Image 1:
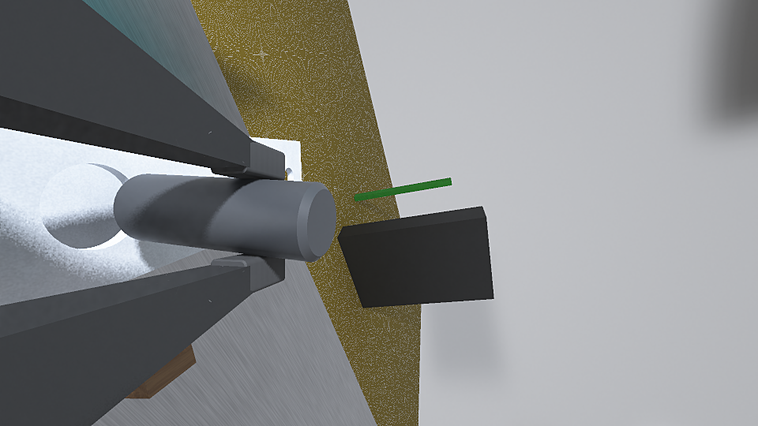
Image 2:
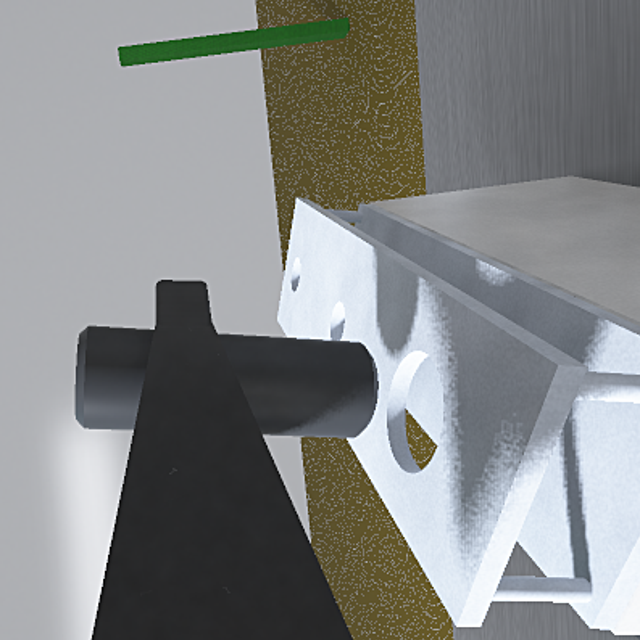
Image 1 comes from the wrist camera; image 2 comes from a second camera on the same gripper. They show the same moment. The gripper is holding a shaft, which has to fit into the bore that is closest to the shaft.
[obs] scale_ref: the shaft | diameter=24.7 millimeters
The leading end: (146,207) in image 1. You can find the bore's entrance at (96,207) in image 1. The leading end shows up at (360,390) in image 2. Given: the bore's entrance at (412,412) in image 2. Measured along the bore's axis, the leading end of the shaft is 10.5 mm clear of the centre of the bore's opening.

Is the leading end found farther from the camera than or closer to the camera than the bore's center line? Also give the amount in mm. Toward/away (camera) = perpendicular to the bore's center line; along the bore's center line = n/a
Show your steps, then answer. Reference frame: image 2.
Image 2: leading end at (360,390), bore at (412,412)
Image 1: leading end at (146,207), bore at (96,207)
Let g be the gap along the axis, d the offset away from image 2's camera, and s the offset downward in image 2
s ≈ -4.8 mm
In image 2 it looks 12.8 mm out along the axis: 0.9 g + 0.43 d + 0.01 s = 12.8
In image 1 it looks -1.1 mm across the axis (down is positive): -0.63 d - 0.78 s = -1.1
Solving: g = 10.6 mm, d = 7.7 mm
Answer: 7.7 mm farther
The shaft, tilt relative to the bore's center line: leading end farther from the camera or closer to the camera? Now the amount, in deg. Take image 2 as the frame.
3° farther
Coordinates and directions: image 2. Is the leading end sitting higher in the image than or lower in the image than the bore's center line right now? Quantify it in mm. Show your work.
Leading end at (360,390), bore at (412,412)
Gap along the axis ≈ 10.5 mm
Pushed straight in, it lands at (400,392)
Its miss has a component of 18.9 px up in the image
Scale that way ≈ 3.97 px/mm
Offset = 18.9 / 3.97 = 4.8 mm
Answer: 4.8 mm higher
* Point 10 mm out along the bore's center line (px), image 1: (119,208)
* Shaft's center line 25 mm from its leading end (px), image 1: (201,211)
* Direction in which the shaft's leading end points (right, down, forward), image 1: [-0.96, -0.08, 0.26]
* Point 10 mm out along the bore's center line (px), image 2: (373,410)
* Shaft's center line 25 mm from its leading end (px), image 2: (265,385)
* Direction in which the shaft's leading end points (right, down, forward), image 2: [0.99, 0.04, 0.15]
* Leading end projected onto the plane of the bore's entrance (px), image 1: (124,205)
